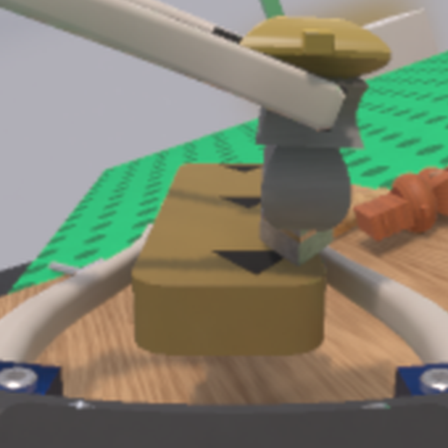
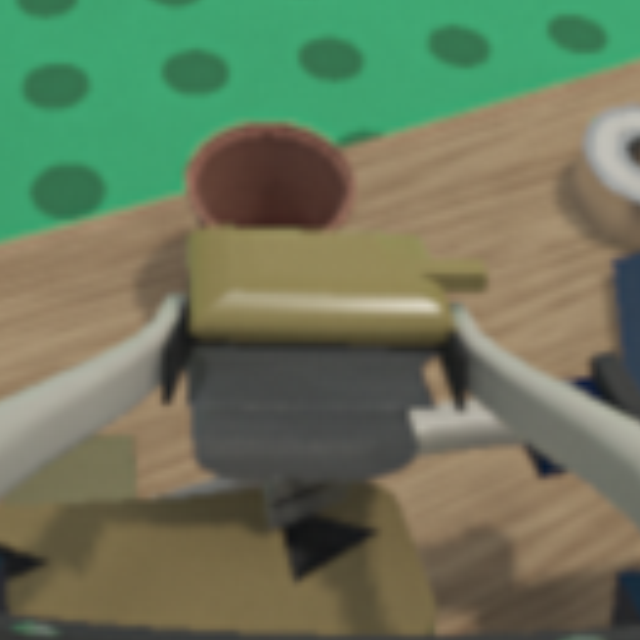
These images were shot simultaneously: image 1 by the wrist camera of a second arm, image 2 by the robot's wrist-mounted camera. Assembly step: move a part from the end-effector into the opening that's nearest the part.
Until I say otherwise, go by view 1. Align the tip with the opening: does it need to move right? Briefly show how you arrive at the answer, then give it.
Tip at (296, 250), opening at (254, 258)
Gap along the axis ≈ 0.9 mm
Pushed straight in, it lands at (296, 254)
Its miss has a component of 41.5 px right
Scale that way ≈ 4.47 px/mm
Offset = 41.5 / 4.47 = 9.3 mm
=> No

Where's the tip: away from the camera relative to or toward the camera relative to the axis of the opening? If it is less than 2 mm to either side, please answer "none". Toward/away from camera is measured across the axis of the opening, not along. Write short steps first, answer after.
View 1: tip at (296, 250), opening at (254, 258)
View 2: tip at (292, 500), opening at (316, 539)
Let g be the gap along the axis, d the offset away from view 1's camera, and s the offset to the right in view 1
s ≈ 9.3 mm
In view 1 it looks 1.8 mm out along the axis: 0.95 g + 0.32 d - 0.01 s = 1.8
In view 2 it looks -4.5 mm across the axis (right is positive): -0.99 d - 0.13 s = -4.5
Solving: g = 0.9 mm, d = 3.3 mm
=> Away

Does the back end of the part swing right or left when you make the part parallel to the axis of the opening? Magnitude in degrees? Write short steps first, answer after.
Tip at (296, 250)
50 mm back along its center line: (310, 26)
If it were straight, that would be at (298, 26)
The difference has a component of 10.8 px right
At about 4.65 px/mm, that's 10.8 / 4.65 = 2.3 mm
Its back end leans asin(2.3 / 50) = 3° that way, so its tip points left
=> Left, 3 degrees

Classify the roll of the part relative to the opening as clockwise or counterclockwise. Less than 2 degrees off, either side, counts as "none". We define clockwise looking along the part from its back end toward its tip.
Clockwise

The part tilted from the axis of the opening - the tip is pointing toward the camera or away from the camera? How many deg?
Away, 5 degrees
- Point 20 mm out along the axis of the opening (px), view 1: (255, 170)
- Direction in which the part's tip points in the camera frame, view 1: [-0.03, 0.99, 0.12]
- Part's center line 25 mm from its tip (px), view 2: (304, 390)
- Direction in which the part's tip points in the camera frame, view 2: [-0.11, 0.95, 0.31]
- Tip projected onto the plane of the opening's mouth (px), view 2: (292, 503)
